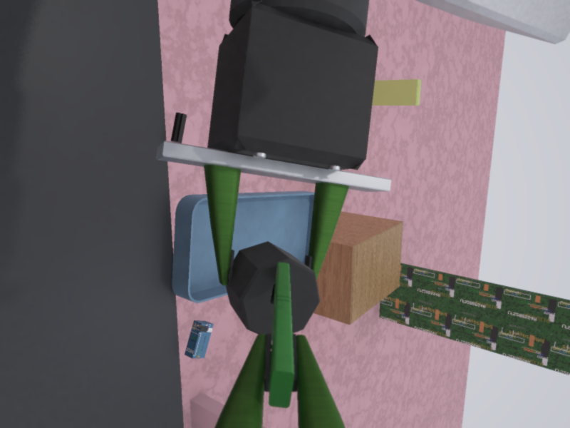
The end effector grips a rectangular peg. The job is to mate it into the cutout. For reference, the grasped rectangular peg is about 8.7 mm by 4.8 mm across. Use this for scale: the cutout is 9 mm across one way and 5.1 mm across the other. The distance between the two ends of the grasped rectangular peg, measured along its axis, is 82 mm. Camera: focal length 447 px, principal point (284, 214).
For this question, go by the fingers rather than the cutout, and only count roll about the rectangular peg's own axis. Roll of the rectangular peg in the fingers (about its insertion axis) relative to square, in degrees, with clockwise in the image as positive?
6.7°
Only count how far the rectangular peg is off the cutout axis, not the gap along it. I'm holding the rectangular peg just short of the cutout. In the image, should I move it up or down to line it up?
down
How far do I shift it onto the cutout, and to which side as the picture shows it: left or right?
1.6 mm to the left
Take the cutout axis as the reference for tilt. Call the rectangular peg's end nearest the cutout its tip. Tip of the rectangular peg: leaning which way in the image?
Right
